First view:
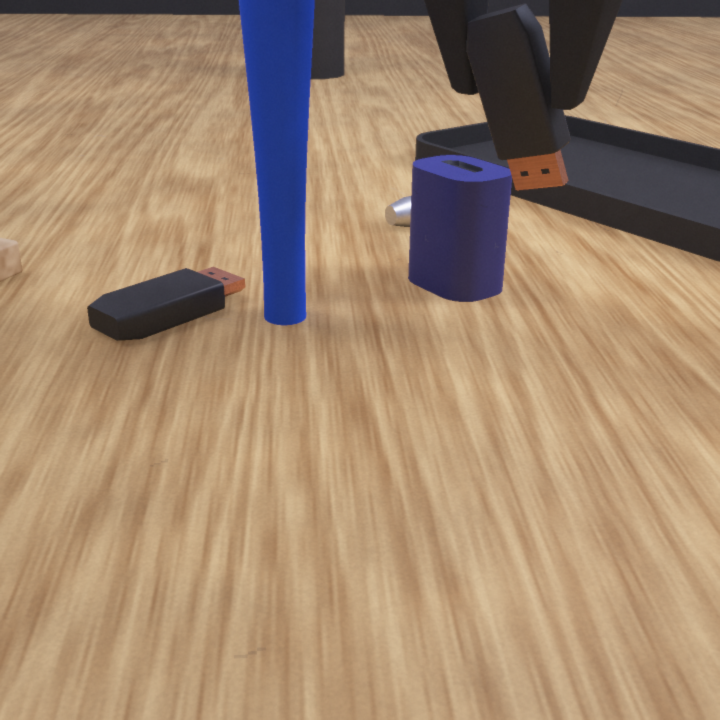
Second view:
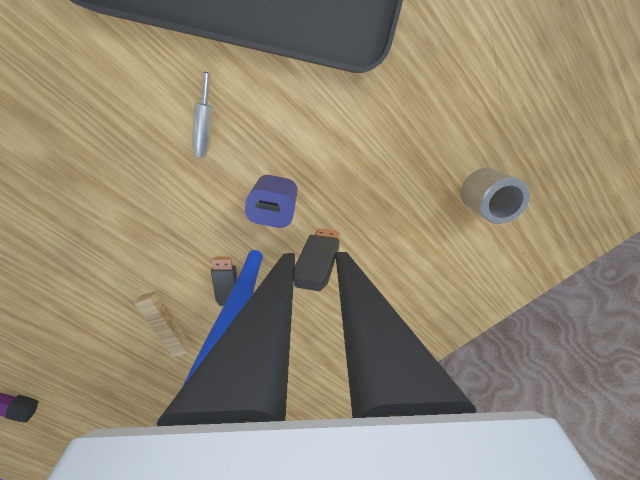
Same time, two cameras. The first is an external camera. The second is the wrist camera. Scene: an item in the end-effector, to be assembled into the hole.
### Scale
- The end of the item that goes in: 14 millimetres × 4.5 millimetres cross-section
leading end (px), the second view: [327, 231]
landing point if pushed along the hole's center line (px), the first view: [542, 201]
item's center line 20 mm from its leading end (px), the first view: [522, 108]
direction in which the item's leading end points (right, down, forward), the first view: [0.34, 0.86, 0.39]
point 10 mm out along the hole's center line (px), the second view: [265, 212]
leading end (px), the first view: [543, 184]
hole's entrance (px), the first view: [463, 165]

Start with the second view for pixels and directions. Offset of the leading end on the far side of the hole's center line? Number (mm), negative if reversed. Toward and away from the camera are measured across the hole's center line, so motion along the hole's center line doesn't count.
11
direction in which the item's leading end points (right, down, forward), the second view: [0.25, -0.58, 0.78]
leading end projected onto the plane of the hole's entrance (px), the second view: [327, 228]

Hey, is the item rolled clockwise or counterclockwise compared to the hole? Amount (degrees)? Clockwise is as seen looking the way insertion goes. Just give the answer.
13° counterclockwise
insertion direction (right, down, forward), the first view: [-0.01, 0.90, 0.44]
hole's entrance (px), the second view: [267, 205]

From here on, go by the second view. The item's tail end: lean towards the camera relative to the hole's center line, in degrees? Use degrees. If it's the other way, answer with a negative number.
-15

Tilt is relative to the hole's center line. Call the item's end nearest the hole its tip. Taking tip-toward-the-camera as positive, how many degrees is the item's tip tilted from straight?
15 degrees

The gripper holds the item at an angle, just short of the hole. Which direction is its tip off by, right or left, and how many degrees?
Right, 14 degrees
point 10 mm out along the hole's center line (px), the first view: [466, 130]

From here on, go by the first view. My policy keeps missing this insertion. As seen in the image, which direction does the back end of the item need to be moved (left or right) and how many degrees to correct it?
Right, 20 degrees
